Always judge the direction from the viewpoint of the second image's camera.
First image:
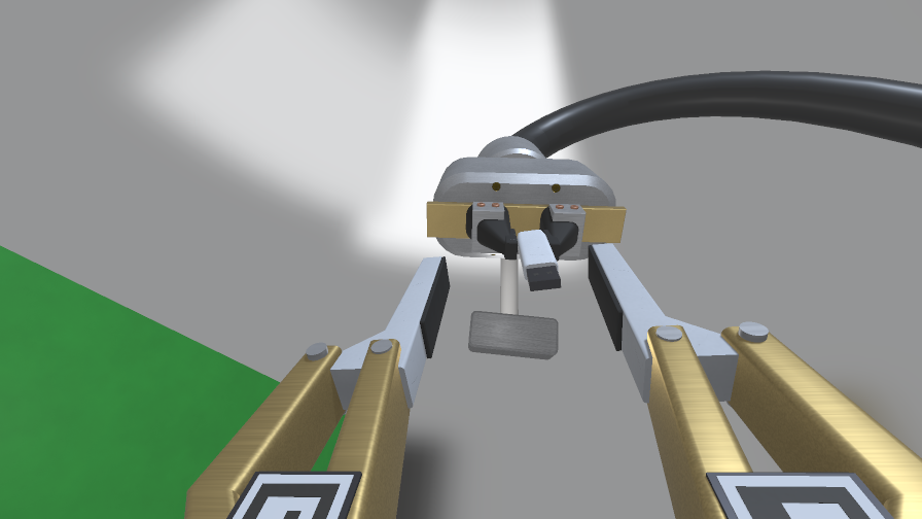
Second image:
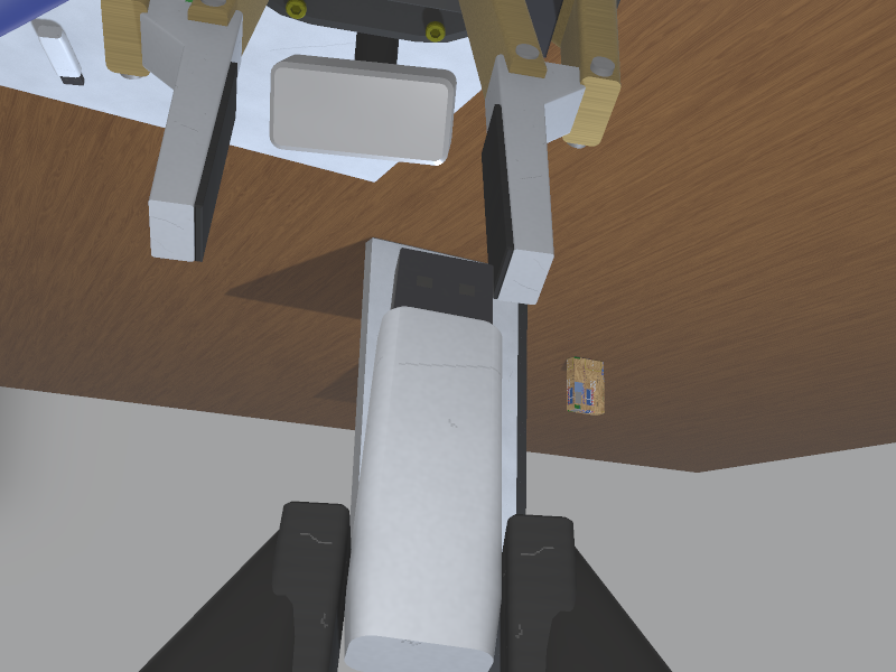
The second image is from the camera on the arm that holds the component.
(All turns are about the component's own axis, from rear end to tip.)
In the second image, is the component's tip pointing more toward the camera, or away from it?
away

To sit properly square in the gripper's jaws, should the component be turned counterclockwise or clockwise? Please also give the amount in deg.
10 degrees counterclockwise
